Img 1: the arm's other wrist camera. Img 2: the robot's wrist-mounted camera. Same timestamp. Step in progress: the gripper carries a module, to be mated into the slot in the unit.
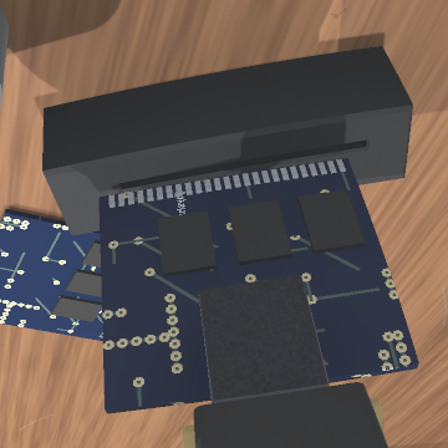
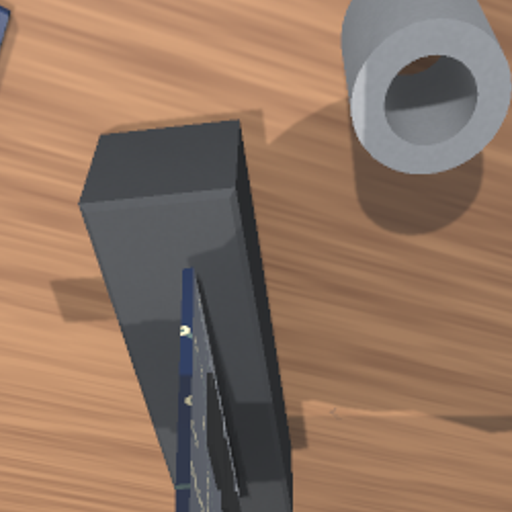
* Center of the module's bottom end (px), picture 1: [224, 178]
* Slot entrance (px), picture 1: [244, 165]
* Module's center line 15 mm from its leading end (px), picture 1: [235, 231]
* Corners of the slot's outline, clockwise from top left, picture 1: [120, 184], [365, 142], [365, 148], [123, 191]
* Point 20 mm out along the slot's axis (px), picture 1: [262, 240]
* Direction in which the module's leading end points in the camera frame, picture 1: [0.00, -0.80, 0.60]
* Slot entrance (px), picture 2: [221, 406]
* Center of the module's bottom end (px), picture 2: [214, 396]
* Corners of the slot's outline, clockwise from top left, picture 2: [186, 285], [199, 284], [248, 497], [238, 498]
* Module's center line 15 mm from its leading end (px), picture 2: [215, 464]
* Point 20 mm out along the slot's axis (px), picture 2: [216, 497]
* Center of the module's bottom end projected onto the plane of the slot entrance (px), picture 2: [215, 386]
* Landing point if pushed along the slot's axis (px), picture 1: [222, 170]
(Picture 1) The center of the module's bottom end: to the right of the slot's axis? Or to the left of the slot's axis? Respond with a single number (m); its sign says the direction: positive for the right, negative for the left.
-0.005
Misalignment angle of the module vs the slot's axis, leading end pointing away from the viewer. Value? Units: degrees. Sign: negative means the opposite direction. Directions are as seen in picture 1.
+3.4
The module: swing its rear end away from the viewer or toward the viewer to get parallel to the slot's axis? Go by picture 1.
Away
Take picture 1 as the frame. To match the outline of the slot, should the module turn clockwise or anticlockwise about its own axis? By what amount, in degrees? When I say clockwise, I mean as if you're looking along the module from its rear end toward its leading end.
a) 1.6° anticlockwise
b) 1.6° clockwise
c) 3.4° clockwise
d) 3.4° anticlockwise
a
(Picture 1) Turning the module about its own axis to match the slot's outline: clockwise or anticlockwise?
Anticlockwise
